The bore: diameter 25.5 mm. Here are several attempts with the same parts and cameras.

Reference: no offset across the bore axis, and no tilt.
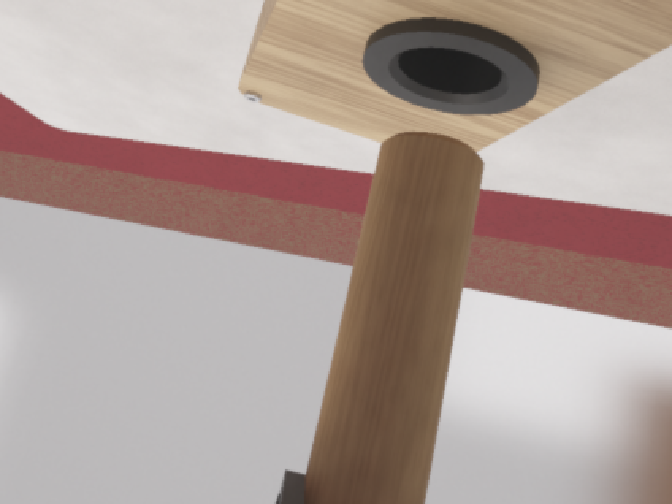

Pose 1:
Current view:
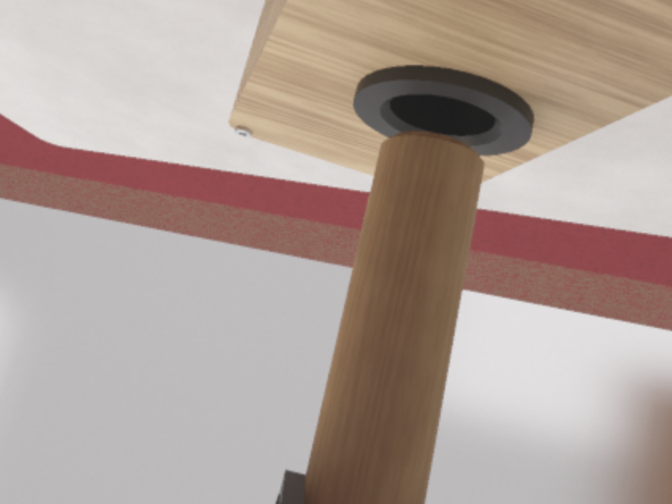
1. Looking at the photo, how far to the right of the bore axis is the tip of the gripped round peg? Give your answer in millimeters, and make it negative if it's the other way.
0
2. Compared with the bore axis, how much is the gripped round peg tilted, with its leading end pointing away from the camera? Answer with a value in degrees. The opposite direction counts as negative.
0

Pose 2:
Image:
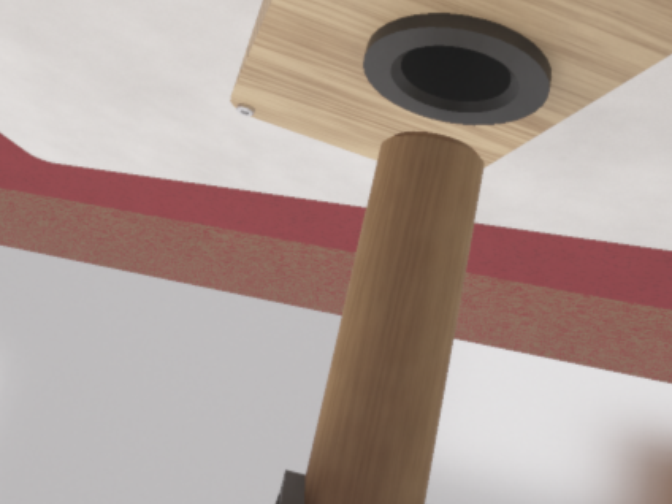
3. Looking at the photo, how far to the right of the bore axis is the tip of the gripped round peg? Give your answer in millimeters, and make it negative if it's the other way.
-1
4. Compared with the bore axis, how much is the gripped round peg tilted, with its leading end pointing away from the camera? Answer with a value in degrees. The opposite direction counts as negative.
-4

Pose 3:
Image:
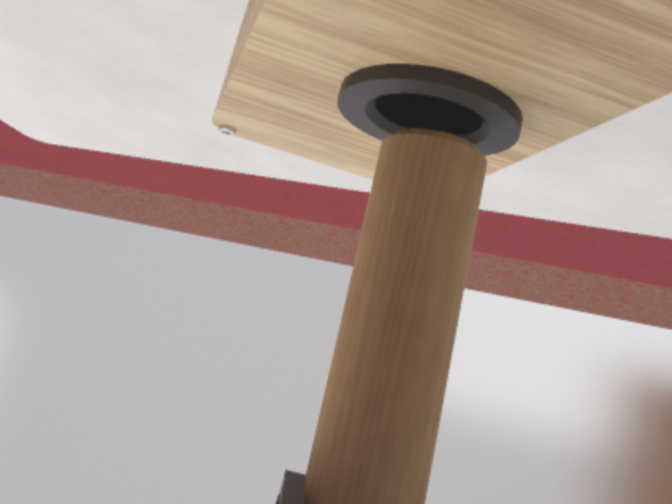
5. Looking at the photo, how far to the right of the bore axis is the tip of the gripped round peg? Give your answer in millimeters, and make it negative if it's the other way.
3
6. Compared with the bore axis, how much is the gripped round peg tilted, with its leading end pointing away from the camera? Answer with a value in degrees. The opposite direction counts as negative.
-2

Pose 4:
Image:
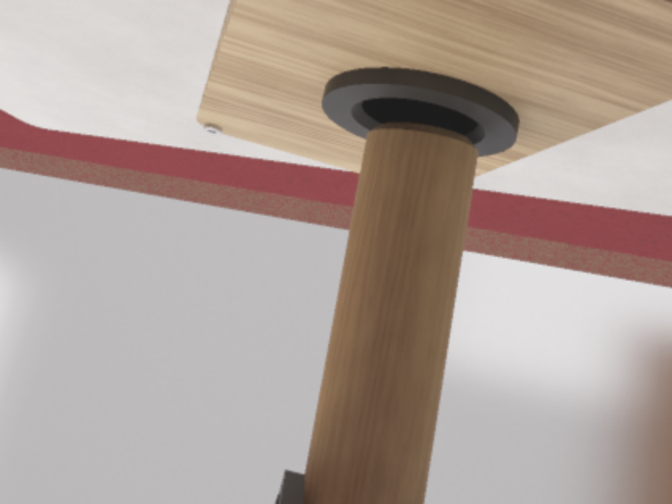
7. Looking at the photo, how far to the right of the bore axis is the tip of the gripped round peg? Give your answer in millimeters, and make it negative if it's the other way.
2
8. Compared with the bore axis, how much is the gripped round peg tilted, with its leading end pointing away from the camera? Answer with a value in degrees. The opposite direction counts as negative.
-6

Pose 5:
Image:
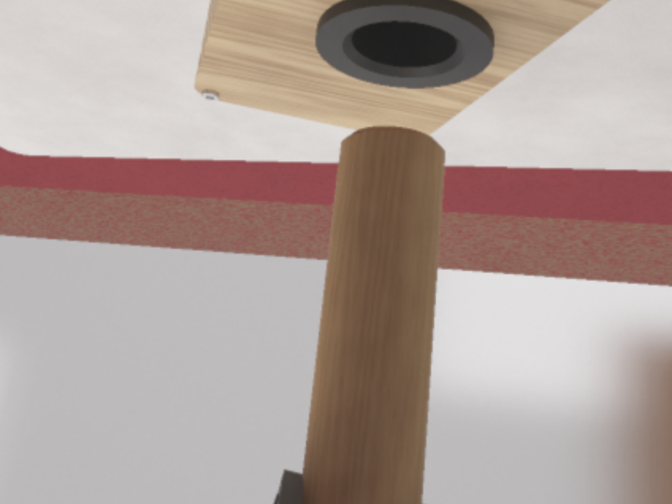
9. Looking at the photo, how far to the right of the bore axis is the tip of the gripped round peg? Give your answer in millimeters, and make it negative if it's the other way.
0
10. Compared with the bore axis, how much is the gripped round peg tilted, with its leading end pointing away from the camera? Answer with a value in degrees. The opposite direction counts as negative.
0

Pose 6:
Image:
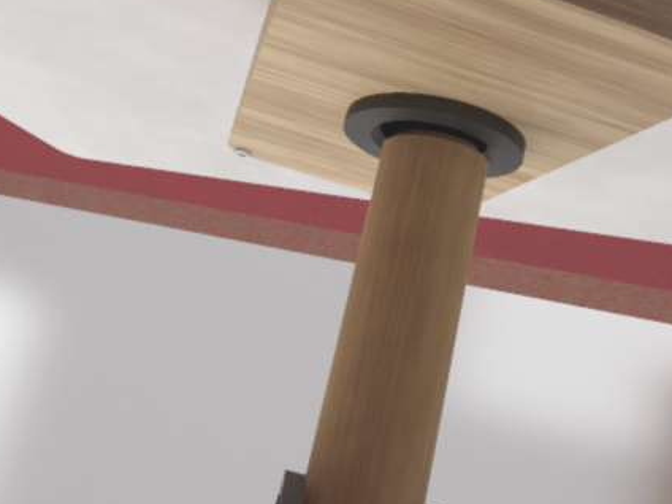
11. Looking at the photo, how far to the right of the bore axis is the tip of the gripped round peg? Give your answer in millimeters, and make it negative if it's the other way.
1
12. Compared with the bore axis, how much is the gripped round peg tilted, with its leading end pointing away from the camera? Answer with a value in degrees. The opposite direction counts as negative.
-1

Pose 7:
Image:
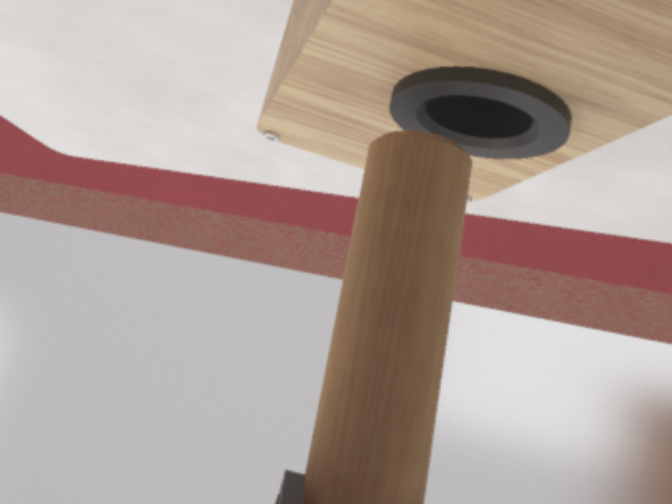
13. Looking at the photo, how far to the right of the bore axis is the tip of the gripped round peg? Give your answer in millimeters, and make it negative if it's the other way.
-12
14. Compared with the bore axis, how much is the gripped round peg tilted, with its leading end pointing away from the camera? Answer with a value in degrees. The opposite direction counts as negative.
0
